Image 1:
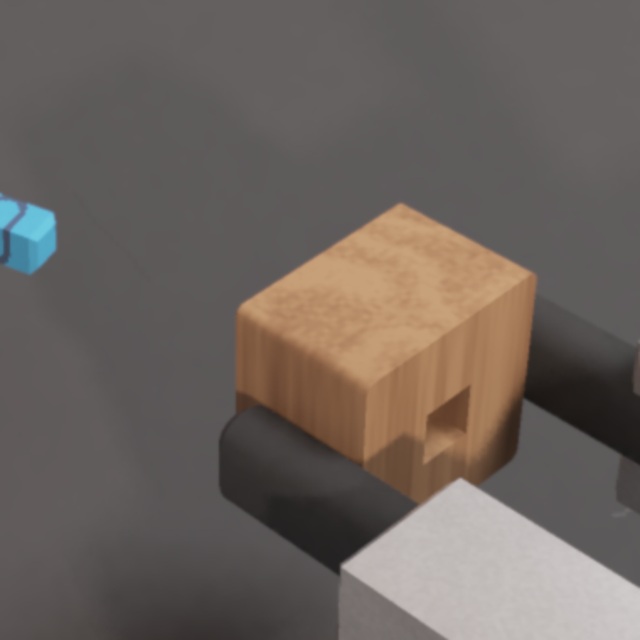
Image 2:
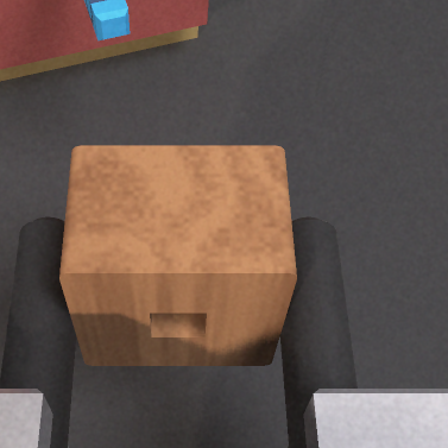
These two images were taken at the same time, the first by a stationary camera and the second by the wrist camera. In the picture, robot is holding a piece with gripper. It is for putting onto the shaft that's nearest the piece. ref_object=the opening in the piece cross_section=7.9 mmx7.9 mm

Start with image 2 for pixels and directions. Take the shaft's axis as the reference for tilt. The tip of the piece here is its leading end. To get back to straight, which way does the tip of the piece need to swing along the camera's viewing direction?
Toward the camera

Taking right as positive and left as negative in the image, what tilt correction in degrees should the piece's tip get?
-16°

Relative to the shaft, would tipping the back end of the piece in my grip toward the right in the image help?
Yes

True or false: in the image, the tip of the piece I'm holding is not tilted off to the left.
True
